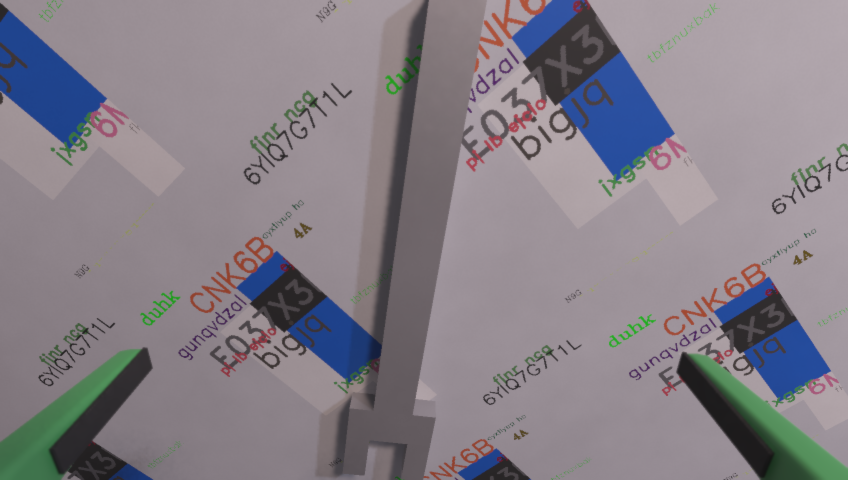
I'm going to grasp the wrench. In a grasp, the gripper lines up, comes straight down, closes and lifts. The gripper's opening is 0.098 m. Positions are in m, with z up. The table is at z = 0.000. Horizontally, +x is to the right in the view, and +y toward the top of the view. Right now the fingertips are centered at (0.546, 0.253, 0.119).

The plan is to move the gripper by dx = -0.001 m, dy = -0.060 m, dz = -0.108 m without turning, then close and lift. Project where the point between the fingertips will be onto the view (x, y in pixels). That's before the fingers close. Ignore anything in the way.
(417, 317)

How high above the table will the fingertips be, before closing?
0.011 m

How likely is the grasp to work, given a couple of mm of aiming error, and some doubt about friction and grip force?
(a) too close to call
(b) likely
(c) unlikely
a
